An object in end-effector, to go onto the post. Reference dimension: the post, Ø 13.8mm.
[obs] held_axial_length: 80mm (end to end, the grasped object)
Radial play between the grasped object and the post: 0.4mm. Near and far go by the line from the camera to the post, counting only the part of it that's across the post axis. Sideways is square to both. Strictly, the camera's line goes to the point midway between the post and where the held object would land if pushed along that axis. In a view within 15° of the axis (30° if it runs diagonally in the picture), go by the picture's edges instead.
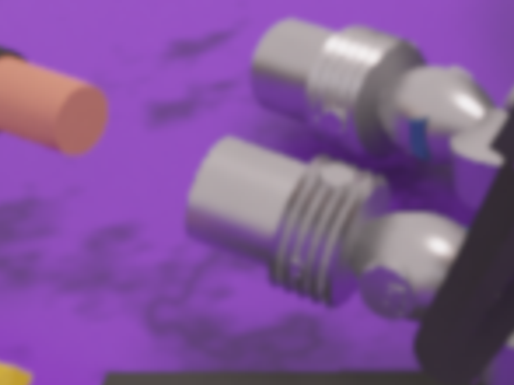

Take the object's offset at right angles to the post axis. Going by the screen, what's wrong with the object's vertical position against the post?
It's low
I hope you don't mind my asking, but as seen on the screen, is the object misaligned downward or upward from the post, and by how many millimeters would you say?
Downward, 3.8 mm
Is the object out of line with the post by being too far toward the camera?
No
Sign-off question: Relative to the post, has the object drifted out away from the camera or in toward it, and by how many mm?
Out away from the camera, 2.6 mm
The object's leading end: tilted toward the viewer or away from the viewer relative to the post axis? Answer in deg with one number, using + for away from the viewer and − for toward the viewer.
-22
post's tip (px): (81, 120)
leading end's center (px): (209, 187)
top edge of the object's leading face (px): (229, 136)
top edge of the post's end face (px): (95, 86)
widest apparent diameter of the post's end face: 75 px
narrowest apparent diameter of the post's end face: 50 px
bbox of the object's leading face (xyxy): [183, 136, 234, 238]
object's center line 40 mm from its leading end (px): (406, 262)
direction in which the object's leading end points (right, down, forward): [-0.93, -0.30, 0.20]
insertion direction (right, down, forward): [-0.82, -0.16, 0.54]
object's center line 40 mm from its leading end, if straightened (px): (371, 244)
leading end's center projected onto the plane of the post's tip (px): (83, 143)
